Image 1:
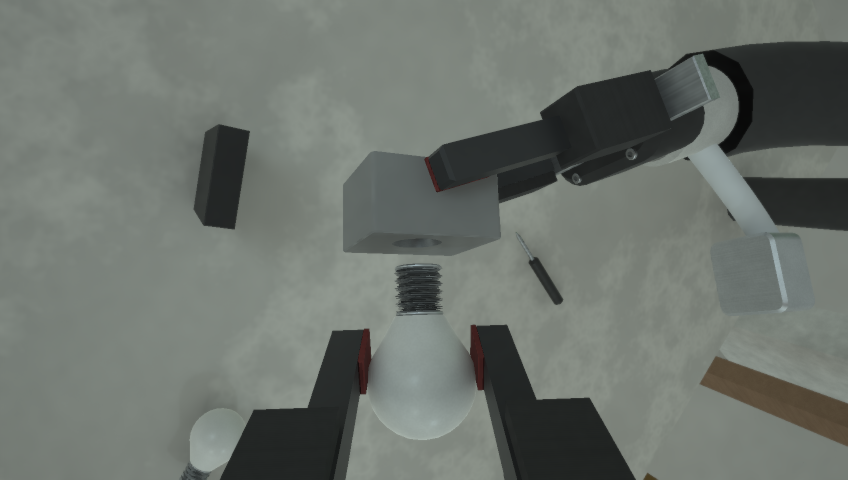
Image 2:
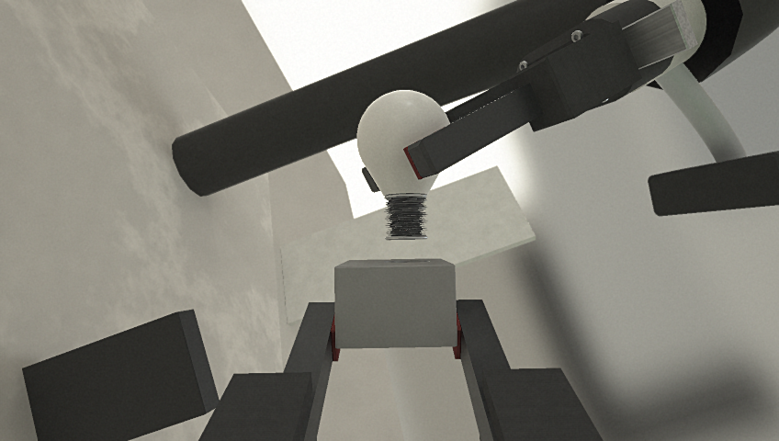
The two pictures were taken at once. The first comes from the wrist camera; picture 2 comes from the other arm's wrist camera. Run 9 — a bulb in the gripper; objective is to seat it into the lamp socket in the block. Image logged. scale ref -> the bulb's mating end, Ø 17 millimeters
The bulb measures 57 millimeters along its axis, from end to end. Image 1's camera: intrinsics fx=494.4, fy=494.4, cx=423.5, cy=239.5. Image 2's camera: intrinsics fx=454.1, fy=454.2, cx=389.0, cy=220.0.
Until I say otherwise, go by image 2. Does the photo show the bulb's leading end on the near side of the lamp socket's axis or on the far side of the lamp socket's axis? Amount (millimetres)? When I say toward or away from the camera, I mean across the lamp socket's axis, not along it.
0 mm
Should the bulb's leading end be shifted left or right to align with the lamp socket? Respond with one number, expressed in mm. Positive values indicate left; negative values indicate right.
0
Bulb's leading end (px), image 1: x=418, y=266
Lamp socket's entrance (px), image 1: x=416, y=243
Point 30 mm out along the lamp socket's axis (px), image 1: x=419, y=330
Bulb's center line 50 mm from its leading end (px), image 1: x=422, y=417
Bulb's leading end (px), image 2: x=406, y=239
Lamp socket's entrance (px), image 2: x=406, y=261
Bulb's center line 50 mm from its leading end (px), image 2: x=403, y=109
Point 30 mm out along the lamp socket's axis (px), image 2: x=404, y=182
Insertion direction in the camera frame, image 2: [0.02, 1.00, -0.04]
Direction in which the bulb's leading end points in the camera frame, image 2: [0.02, 1.00, -0.04]
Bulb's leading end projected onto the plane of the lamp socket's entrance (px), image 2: x=406, y=261
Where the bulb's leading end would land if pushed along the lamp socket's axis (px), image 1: x=417, y=243
